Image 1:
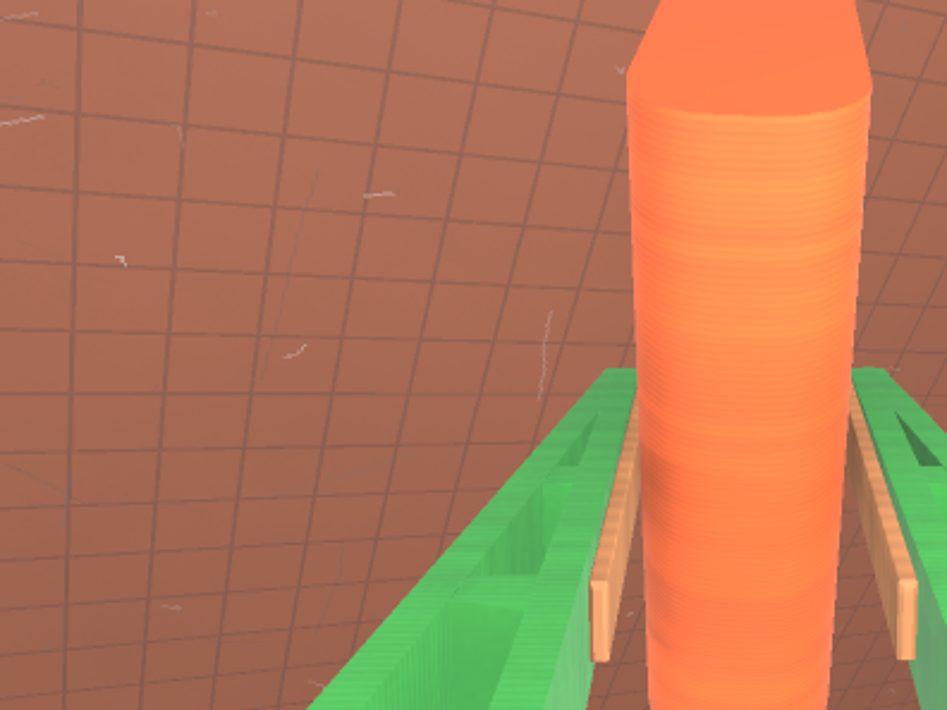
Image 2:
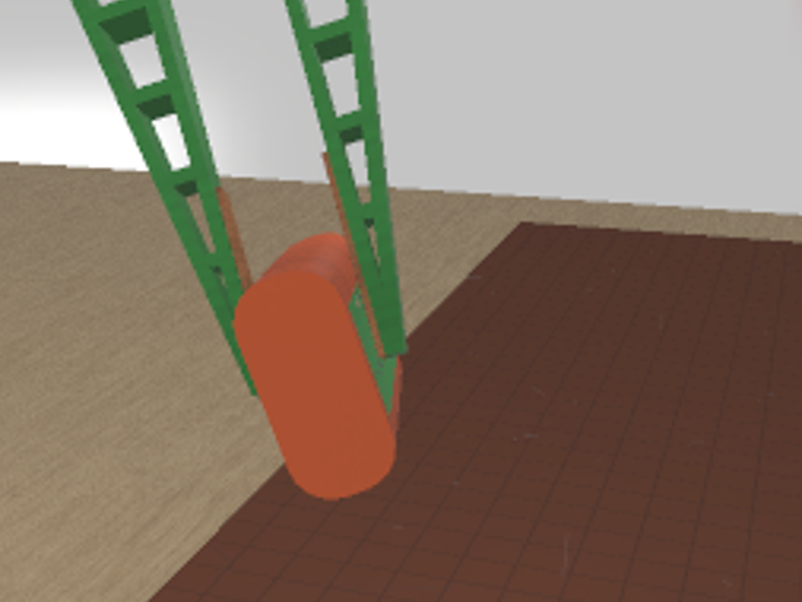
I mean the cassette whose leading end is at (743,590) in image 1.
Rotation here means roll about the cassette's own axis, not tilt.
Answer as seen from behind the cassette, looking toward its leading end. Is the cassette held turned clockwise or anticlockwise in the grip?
Clockwise
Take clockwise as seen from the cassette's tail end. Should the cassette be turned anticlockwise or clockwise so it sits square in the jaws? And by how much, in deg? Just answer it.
3° anticlockwise
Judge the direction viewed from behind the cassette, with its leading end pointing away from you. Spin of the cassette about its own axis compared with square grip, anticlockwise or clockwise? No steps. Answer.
Clockwise
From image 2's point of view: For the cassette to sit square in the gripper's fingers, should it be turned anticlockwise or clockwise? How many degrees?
3° clockwise
